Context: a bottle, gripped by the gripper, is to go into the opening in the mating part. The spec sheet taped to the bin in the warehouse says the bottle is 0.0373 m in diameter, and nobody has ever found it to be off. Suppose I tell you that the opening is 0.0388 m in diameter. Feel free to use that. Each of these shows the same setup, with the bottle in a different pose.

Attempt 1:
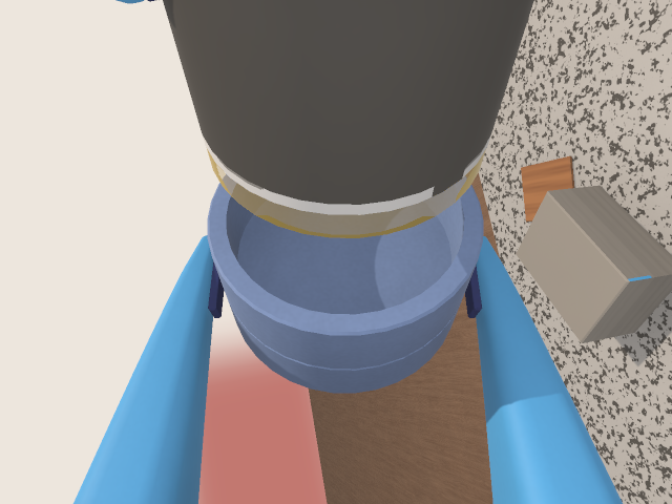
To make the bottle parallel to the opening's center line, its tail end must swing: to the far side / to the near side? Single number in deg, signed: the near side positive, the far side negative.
0.0
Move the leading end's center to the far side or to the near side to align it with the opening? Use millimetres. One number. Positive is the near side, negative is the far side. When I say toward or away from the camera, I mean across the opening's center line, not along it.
0
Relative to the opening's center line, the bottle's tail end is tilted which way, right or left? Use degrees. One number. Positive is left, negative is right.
0.0
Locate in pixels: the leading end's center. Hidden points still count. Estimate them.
(345, 140)

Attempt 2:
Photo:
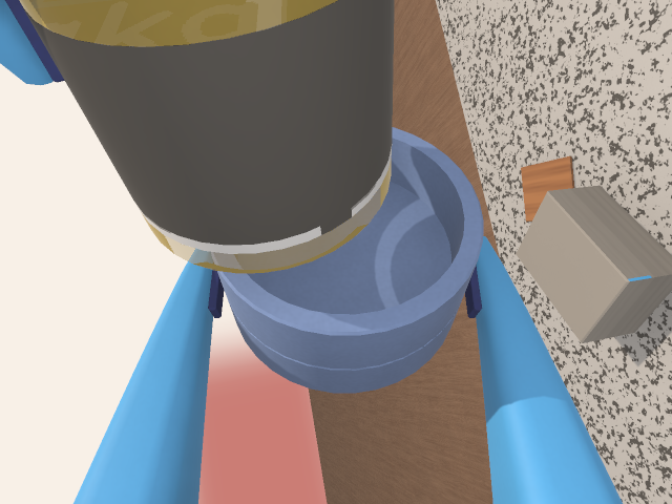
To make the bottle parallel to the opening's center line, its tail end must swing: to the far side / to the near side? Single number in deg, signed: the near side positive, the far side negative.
2.5
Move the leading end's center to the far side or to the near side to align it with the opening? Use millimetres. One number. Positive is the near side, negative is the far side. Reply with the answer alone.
1
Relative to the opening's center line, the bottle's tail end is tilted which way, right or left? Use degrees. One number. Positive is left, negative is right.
3.7
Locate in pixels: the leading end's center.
(269, 181)

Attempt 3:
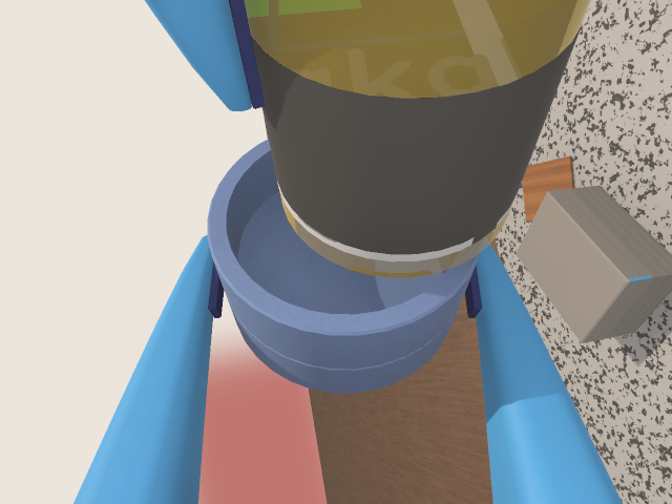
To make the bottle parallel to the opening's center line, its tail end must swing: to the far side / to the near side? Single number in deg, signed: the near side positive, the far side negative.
-1.0
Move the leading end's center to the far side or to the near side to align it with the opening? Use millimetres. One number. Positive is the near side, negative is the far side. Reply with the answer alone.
4
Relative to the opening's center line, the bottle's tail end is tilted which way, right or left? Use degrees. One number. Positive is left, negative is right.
2.0
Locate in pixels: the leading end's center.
(393, 188)

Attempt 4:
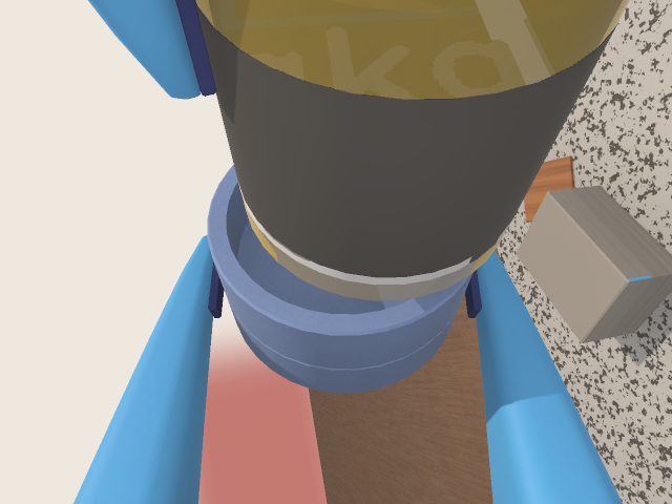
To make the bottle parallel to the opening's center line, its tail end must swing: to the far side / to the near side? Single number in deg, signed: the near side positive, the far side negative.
-3.9
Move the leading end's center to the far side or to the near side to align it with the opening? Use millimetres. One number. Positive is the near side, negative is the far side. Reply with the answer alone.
-4
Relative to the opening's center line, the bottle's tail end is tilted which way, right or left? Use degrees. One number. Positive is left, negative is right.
-1.1
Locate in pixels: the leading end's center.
(375, 190)
